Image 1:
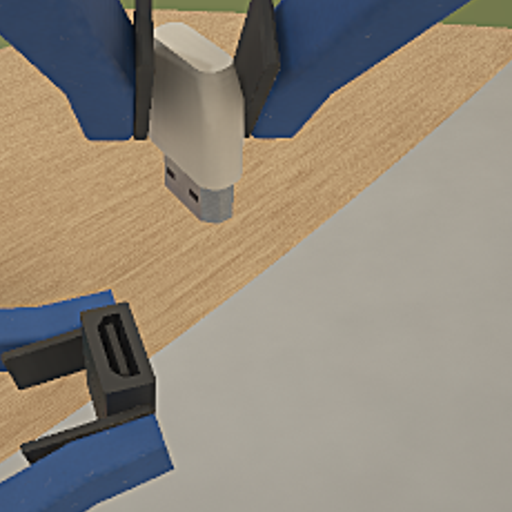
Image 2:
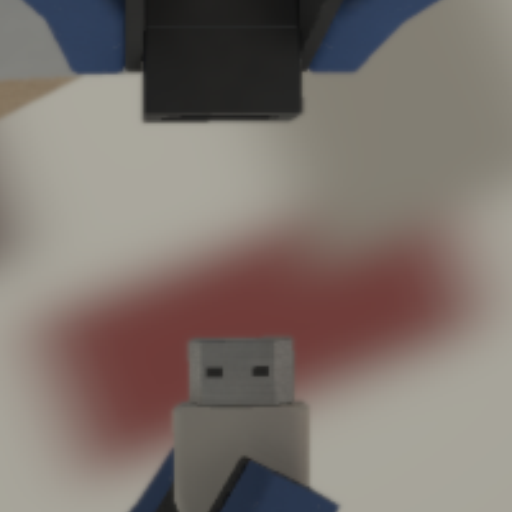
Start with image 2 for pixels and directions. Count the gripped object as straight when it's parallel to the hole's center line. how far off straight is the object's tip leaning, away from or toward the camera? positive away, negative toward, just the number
+3°
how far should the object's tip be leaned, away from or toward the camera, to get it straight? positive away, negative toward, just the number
-3°
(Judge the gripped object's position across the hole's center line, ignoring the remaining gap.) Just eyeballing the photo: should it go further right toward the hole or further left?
It should go further left.
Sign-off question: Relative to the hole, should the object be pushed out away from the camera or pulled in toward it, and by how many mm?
In toward the camera, 14.9 mm
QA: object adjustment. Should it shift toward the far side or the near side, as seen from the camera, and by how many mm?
Near side, 14.9 mm
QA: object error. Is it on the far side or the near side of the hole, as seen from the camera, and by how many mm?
Far side, 14.9 mm
